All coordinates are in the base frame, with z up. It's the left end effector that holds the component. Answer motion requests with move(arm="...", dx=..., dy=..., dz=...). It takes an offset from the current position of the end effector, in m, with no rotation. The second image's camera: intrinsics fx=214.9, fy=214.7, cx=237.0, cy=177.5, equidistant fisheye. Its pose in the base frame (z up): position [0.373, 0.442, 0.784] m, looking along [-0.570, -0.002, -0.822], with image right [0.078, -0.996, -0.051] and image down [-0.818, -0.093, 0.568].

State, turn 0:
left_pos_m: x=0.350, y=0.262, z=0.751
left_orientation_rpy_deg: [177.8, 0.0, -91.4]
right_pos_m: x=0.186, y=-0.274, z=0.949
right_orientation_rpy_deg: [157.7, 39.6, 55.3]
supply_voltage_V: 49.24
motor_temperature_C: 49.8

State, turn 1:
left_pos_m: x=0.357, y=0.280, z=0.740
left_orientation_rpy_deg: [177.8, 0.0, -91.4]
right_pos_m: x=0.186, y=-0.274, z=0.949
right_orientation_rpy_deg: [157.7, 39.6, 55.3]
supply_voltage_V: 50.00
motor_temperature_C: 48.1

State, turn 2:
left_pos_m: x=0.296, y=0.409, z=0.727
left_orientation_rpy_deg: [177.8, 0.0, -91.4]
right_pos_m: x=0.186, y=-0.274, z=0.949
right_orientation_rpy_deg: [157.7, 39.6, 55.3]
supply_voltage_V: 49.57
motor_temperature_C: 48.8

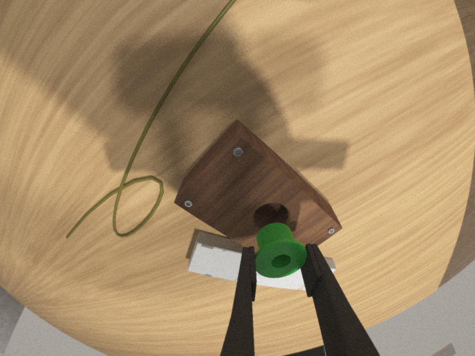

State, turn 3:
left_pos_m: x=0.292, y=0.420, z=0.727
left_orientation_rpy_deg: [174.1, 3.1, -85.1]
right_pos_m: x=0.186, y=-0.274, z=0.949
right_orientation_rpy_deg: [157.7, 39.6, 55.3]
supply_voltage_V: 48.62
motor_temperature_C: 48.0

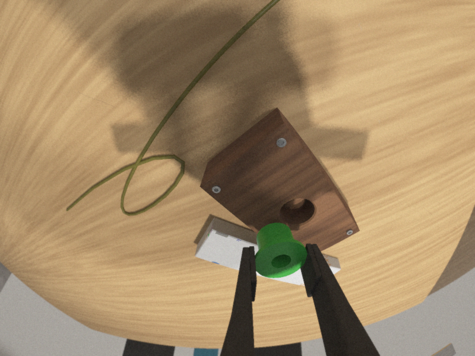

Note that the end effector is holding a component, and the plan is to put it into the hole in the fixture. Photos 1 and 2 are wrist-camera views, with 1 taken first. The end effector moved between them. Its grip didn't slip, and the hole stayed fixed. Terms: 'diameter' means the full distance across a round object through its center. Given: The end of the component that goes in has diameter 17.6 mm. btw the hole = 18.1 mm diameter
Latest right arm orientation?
[157.7, 39.6, 55.3]

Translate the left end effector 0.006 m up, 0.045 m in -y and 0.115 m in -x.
move(arm="left", dx=-0.115, dy=-0.045, dz=0.006)

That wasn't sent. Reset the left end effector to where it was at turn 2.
move(arm="left", dx=0.004, dy=-0.011, dz=0.000)
